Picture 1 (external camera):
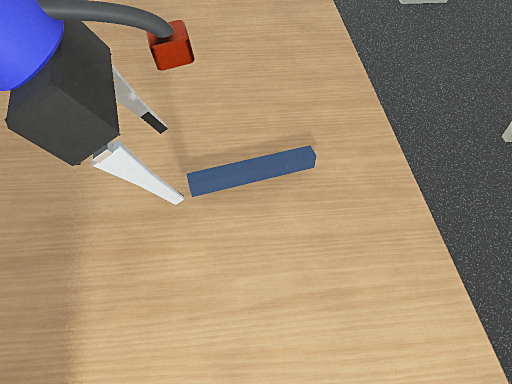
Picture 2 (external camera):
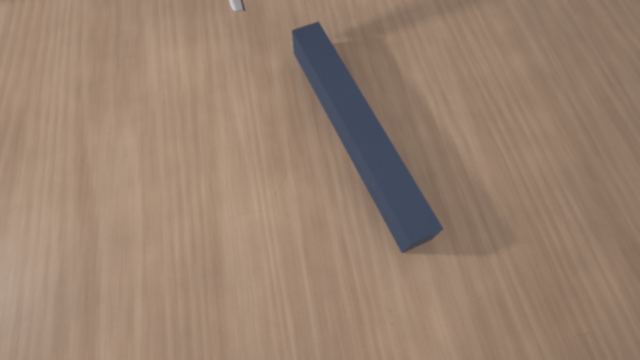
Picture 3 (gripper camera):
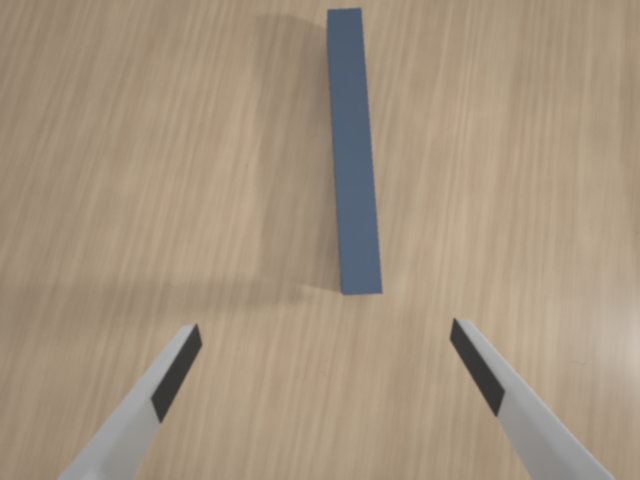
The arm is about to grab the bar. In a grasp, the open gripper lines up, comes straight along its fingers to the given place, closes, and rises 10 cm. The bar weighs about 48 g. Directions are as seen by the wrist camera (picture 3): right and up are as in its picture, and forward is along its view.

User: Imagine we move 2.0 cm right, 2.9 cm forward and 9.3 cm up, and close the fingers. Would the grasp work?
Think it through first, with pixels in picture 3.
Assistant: Open fingertips: [263, 133] and [463, 127]
Their height above the table: 1.5 cm
Way in: clear.
The fingers overlap it by 0.9 cm from their tips.
Width at the pads: 1.8 cm
Once gripped, the pads press on it head-on.
Weight: about 48 g
Center of mass: [351, 151]
The pads can hold that.
Answer: Yes

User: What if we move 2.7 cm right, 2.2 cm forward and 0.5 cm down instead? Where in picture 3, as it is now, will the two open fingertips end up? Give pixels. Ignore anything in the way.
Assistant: [275, 328] and [485, 323]

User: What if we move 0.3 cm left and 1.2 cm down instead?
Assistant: [192, 363] and [442, 358]

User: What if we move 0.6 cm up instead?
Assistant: [200, 320] and [451, 314]
